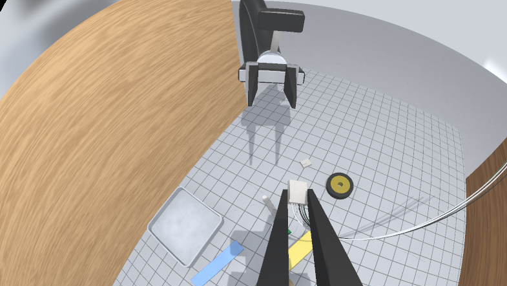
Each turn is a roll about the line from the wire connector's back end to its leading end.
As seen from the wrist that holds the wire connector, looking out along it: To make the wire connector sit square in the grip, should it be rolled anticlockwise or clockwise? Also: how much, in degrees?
24.8° anticlockwise

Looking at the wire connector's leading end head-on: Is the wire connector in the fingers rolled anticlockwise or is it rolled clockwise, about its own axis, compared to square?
Anticlockwise

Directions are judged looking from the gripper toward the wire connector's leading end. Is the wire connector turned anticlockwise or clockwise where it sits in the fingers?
Clockwise

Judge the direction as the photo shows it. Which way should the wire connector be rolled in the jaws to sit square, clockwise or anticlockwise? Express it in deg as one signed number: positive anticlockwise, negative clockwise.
24.8

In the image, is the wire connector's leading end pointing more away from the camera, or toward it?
Away
